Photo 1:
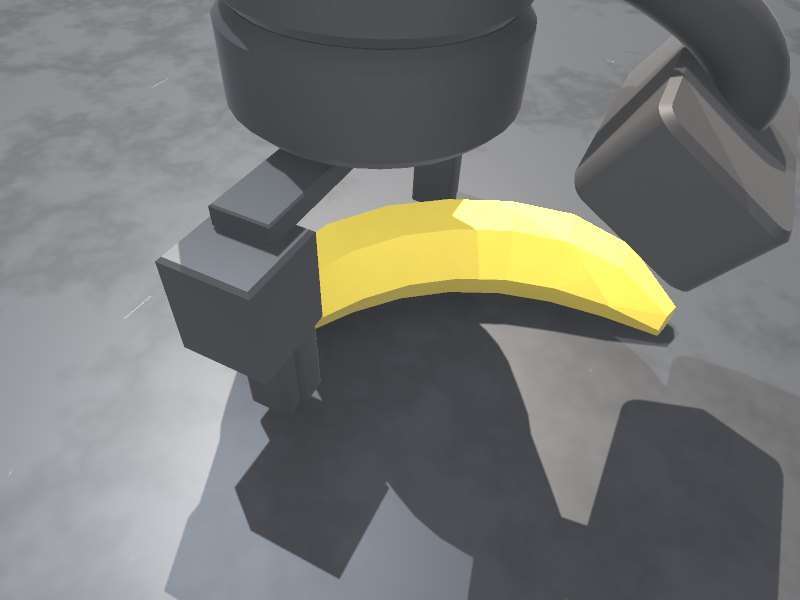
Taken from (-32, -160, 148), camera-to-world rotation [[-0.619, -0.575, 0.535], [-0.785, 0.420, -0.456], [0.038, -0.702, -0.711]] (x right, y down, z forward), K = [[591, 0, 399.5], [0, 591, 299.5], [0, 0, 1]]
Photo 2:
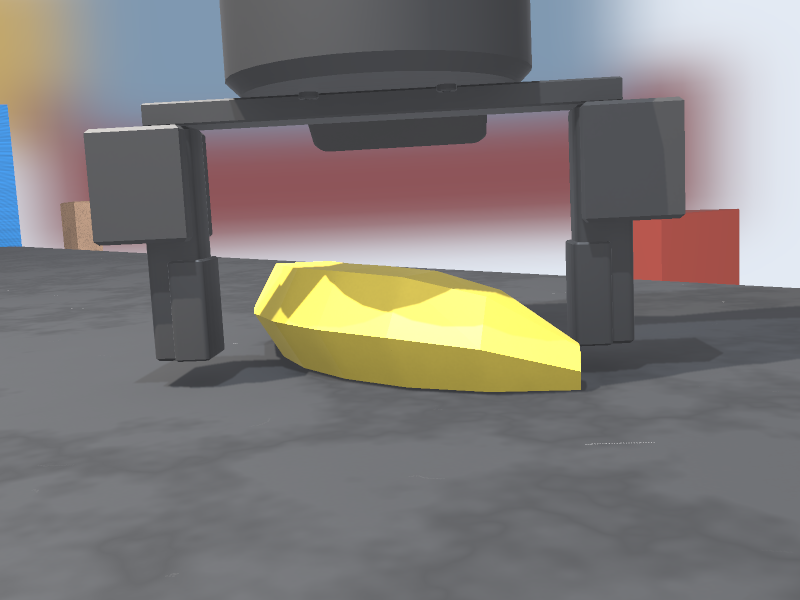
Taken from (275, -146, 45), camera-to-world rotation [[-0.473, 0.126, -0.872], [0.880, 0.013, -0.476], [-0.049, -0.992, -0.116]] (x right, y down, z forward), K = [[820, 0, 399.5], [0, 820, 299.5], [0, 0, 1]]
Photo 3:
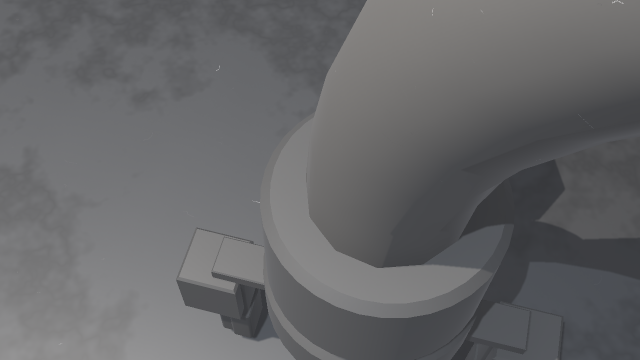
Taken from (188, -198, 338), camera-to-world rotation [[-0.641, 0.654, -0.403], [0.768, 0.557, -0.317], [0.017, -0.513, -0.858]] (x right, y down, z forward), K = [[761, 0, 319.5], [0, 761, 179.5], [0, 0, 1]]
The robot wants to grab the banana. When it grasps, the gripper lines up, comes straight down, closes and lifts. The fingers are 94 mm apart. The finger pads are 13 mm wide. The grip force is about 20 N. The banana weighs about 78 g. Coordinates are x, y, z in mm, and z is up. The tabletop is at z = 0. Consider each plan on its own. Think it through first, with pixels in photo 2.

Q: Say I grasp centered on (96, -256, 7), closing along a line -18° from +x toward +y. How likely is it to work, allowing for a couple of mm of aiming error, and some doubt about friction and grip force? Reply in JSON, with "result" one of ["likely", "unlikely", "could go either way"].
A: Open fingertips: (200, 386) and (479, 327)
Their height above the table: 7 mm
Way in: clear.
The fingers overlap it by 21 mm from their tips.
Width at the pads: 32 mm
Once gripped, the pads press on it about 5° from head-on.
Weight: about 78 g
Center of mass: (351, 316), 23 mm horizontally from the middle of where it's gripped
The pads can hold that.
Answer: {"result": "likely"}

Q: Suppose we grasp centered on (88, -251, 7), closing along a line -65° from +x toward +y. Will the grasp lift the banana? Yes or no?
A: Open fingertips: (218, 355) and (571, 341)
Their height above the table: 7 mm
Way in: clear.
The fingers overlap it by 21 mm from their tips.
Width at the pads: 60 mm
Once gripped, the pads press on it about 5° from head-on.
Weight: about 78 g
Center of mass: (351, 316), 27 mm horizontally from the middle of where it's gripped
The pads can hold that.
Answer: Yes
